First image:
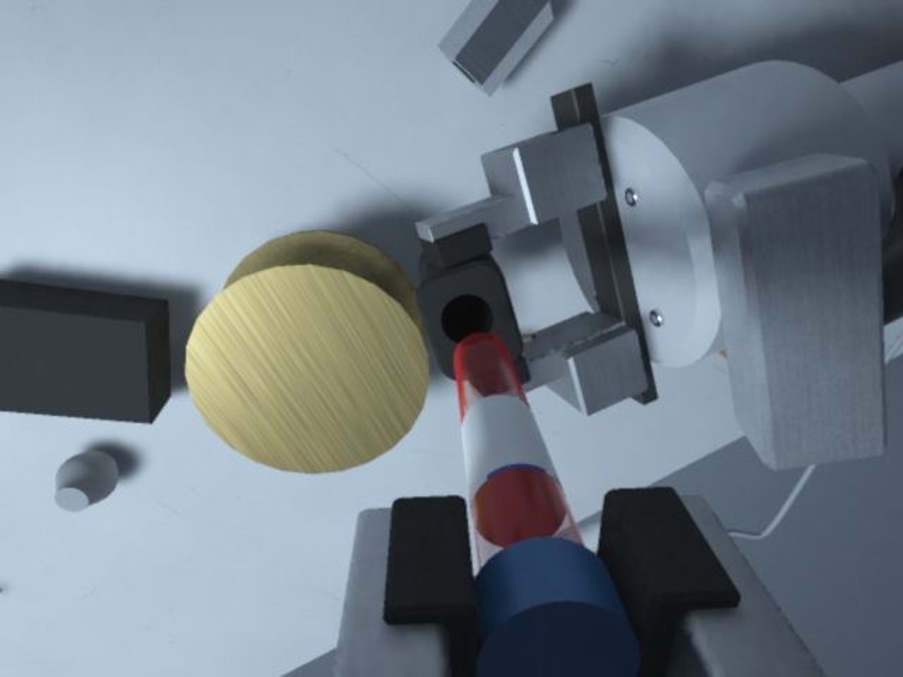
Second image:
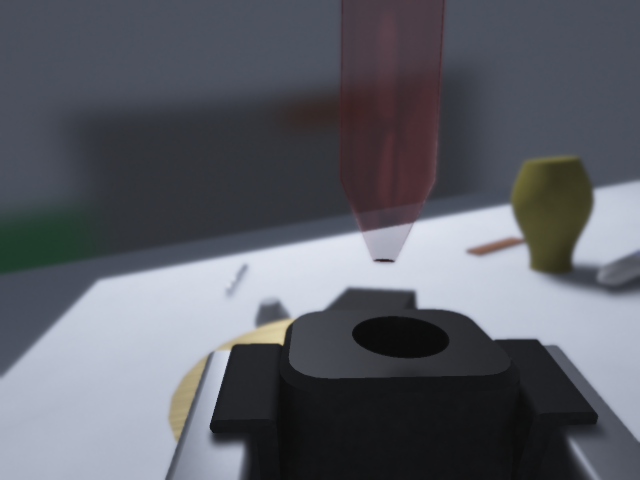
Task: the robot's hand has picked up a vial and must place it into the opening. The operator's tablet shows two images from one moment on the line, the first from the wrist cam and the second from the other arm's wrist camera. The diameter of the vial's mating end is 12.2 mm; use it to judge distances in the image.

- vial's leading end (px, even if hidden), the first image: (477, 342)
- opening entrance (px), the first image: (467, 319)
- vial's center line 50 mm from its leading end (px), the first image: (504, 450)
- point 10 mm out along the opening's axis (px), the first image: (470, 332)
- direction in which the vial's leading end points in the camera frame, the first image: [-0.05, -0.32, 0.95]
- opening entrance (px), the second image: (399, 334)
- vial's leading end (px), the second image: (384, 261)
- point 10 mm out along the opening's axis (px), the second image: (401, 266)
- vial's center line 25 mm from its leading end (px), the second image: (390, 62)
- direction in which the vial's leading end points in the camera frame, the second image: [0.00, 0.98, 0.19]
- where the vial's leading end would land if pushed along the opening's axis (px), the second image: (382, 337)
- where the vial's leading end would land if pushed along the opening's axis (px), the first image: (473, 328)
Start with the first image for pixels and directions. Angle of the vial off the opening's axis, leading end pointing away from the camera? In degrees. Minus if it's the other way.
0
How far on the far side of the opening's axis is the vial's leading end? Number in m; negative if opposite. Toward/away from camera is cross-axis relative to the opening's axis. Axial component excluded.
0.0026
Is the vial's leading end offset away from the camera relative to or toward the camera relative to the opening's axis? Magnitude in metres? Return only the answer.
away, 0.0026 m
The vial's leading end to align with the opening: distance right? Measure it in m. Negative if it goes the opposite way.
-0.0011
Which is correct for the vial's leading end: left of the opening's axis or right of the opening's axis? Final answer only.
right
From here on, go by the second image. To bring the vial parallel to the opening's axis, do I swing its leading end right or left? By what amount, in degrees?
0 deg
